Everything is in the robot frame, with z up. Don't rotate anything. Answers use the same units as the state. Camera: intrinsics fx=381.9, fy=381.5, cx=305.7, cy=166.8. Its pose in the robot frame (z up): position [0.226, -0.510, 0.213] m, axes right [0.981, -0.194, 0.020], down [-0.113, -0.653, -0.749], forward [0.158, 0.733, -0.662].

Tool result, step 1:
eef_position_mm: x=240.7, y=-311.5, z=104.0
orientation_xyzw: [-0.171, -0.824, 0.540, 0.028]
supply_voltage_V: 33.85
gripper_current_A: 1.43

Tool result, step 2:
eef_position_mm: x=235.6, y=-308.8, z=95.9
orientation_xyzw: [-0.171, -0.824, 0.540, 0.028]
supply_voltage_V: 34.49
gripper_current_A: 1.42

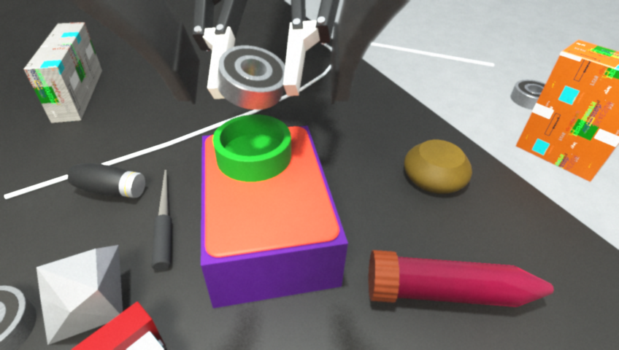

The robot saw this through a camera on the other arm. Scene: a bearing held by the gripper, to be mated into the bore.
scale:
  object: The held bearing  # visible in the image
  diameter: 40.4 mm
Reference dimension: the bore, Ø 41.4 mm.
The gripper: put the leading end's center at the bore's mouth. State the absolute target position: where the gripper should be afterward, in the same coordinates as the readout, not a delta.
x=233.7, y=-317.0, z=64.3

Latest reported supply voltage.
34.49 V

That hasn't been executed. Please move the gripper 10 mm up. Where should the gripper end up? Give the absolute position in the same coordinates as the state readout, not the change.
x=235.6, y=-308.8, z=105.9
